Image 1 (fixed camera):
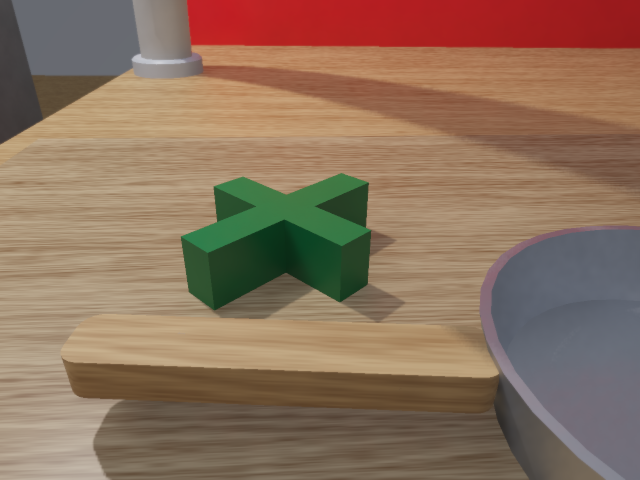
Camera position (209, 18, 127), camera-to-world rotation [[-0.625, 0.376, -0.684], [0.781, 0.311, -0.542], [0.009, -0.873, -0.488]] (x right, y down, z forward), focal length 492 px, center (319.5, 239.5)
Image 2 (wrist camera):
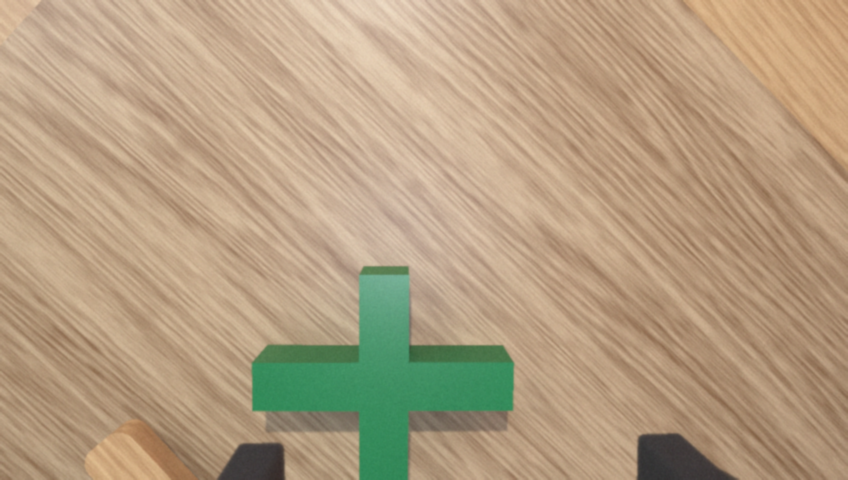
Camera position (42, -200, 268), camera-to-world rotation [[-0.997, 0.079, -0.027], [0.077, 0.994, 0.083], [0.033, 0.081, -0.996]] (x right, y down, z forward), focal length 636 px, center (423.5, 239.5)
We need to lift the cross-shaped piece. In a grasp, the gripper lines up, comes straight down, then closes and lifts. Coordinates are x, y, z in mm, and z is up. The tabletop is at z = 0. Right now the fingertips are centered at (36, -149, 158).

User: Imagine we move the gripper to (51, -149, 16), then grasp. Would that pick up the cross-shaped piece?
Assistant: Yes.

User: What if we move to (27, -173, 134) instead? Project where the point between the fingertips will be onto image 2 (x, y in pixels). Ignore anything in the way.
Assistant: (482, 306)

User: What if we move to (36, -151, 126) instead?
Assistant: (448, 397)
